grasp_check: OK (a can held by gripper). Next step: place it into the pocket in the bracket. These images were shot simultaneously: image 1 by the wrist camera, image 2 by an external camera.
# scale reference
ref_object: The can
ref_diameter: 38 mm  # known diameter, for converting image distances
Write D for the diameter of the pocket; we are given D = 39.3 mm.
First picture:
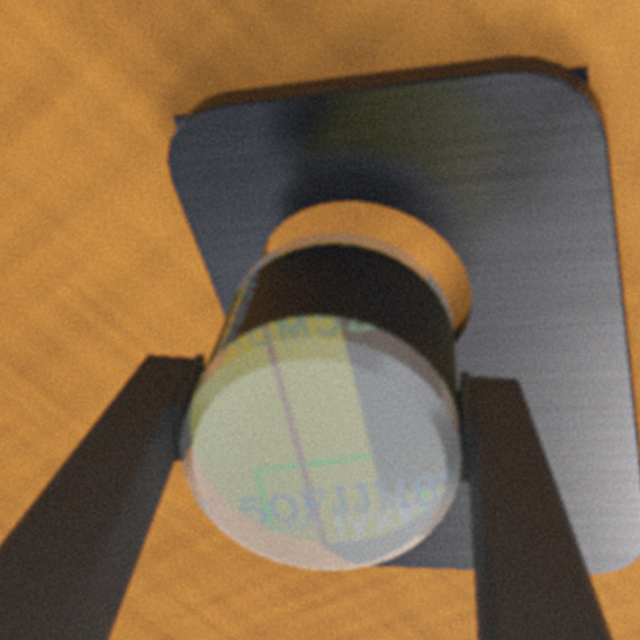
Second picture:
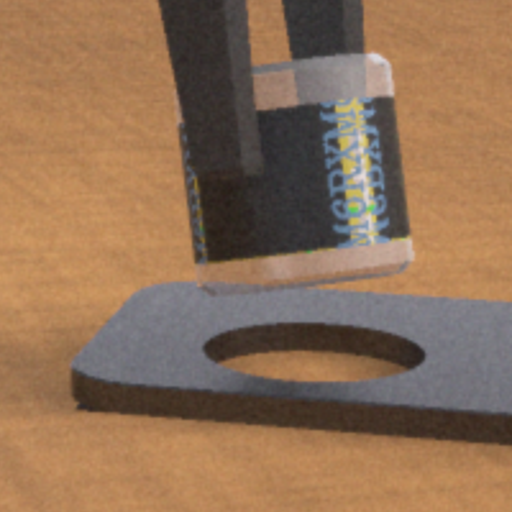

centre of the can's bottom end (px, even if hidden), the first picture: [341, 330]
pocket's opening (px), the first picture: [363, 292]
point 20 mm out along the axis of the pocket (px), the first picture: [338, 368]
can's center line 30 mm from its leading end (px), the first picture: [324, 433]
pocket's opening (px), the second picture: [313, 351]
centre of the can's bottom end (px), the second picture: [306, 284]
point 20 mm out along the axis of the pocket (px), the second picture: [317, 240]
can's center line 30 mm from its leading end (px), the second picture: [285, 113]
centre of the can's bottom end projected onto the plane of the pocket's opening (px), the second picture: [304, 351]
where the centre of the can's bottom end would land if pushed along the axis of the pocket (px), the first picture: [356, 285]

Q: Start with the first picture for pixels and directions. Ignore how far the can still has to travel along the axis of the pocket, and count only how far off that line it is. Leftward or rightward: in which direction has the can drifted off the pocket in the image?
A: Leftward

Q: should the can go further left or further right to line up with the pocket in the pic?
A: further right

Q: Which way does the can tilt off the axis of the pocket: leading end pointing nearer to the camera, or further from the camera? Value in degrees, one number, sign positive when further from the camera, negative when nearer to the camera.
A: +14.5

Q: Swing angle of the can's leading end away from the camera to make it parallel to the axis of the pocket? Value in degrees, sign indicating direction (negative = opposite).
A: -14.5

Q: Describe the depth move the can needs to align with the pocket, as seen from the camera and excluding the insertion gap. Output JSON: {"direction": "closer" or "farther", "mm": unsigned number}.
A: {"direction": "farther", "mm": 1.0}

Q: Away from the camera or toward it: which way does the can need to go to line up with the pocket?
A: away

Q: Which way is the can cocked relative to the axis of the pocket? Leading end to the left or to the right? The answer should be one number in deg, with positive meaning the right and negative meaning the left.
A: -4.5
